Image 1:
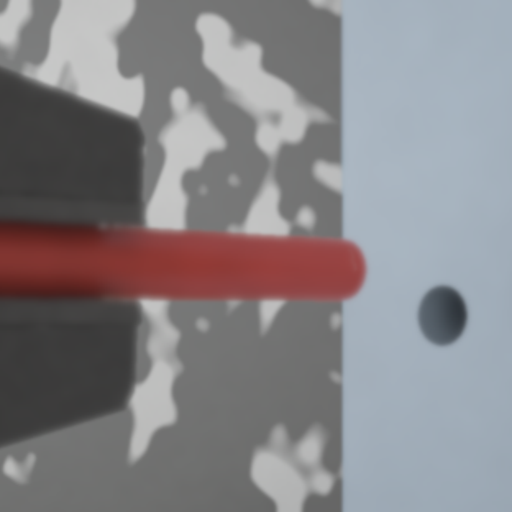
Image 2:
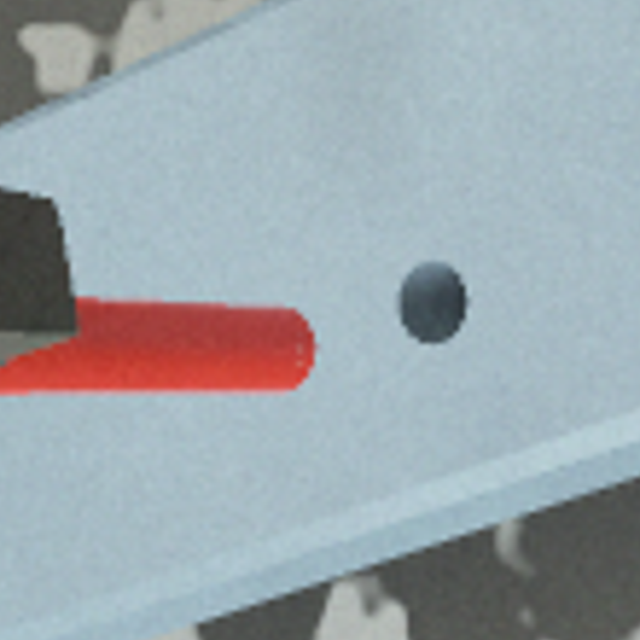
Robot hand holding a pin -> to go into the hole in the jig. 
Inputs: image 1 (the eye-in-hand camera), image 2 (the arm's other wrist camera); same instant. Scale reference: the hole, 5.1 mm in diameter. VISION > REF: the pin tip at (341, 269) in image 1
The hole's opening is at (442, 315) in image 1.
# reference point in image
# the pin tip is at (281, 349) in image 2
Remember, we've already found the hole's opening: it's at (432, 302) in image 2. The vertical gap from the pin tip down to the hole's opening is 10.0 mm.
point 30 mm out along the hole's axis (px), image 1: (162, 314)
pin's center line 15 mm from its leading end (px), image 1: (196, 265)
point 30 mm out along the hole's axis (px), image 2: (47, 282)
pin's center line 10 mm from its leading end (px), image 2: (153, 347)
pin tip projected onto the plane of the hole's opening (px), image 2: (393, 351)
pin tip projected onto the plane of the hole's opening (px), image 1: (423, 273)
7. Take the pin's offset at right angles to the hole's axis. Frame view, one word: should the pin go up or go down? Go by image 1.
down
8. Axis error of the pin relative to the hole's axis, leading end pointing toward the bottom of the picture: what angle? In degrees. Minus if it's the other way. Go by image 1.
0
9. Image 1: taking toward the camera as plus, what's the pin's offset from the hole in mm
-2.1 mm
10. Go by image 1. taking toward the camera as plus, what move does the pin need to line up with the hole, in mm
+2.1 mm
